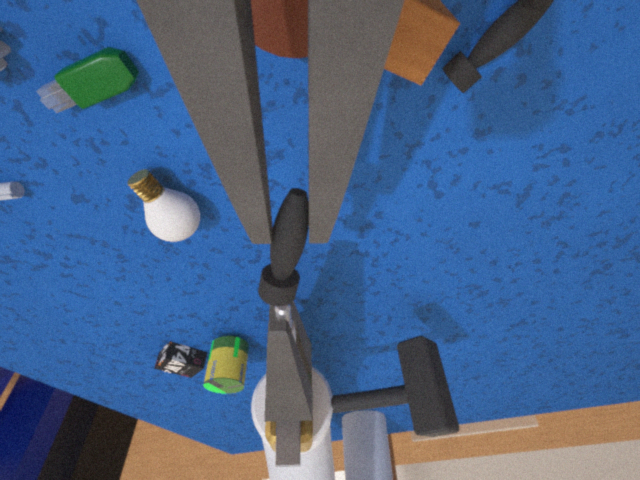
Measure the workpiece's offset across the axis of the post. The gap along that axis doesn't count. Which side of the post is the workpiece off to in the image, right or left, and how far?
Left, 1.7 mm
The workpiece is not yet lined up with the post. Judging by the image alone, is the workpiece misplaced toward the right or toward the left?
Toward the left
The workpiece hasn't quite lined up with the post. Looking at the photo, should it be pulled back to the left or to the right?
It should be pulled back to the right.
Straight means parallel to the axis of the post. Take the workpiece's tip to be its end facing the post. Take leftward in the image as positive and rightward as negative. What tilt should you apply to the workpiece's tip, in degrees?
-15°
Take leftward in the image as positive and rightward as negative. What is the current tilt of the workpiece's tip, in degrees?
15°
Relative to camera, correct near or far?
Far
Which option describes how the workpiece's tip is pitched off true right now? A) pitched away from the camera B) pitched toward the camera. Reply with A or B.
B
